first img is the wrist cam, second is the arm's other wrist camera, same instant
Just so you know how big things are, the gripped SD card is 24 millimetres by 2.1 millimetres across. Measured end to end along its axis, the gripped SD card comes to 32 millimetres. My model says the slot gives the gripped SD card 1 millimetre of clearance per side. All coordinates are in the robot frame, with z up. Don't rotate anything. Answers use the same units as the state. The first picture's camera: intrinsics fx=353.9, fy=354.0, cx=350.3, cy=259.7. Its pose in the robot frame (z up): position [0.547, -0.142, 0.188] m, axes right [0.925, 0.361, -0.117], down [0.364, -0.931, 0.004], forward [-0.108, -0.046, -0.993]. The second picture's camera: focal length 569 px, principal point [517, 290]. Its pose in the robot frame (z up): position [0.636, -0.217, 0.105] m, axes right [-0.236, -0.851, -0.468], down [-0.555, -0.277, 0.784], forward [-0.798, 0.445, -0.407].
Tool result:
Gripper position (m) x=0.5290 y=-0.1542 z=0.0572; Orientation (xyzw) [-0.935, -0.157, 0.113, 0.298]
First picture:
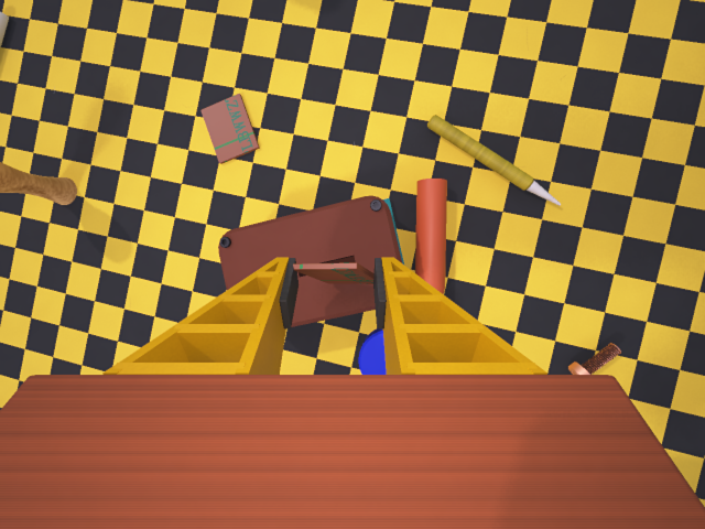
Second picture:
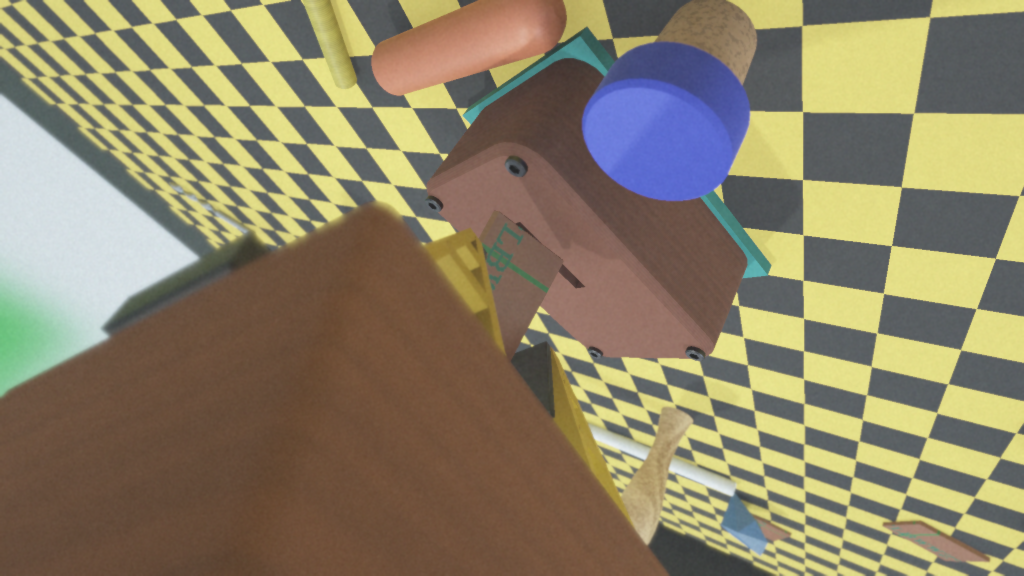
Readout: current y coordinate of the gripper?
-0.1542 m
